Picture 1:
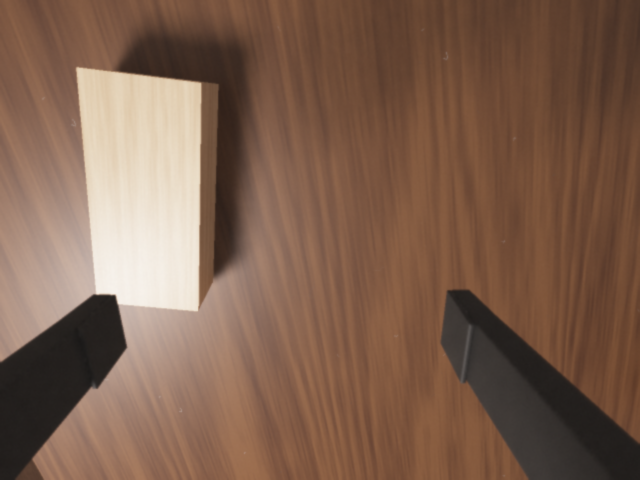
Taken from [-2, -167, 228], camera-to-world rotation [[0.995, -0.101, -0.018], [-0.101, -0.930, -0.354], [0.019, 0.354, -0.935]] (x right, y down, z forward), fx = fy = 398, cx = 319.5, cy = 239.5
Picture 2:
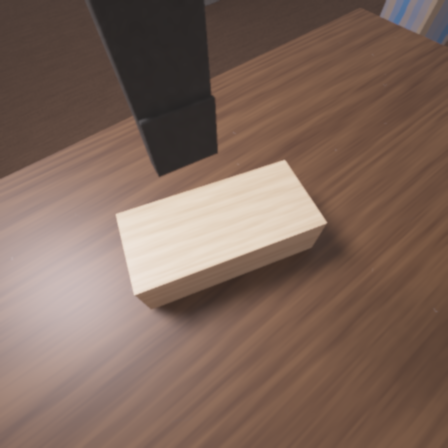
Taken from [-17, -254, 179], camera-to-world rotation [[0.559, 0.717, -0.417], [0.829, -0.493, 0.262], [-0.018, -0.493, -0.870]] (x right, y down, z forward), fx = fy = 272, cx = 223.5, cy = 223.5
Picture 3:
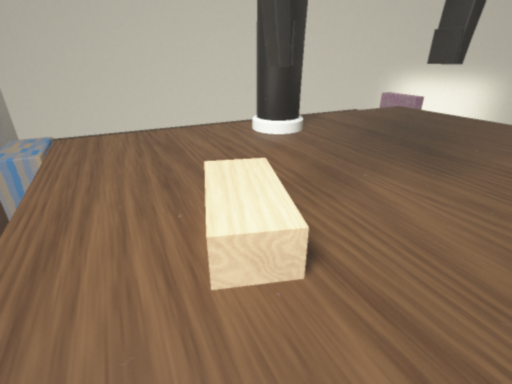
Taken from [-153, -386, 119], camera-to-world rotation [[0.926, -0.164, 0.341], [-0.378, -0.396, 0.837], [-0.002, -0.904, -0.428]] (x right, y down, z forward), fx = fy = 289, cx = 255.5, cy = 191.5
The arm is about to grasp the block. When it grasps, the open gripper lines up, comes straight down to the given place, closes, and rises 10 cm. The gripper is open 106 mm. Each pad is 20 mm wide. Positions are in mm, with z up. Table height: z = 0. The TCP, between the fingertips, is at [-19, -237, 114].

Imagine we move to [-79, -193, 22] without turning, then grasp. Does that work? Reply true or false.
true

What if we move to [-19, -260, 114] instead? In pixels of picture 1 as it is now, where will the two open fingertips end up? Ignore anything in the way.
[141, 378] and [442, 373]
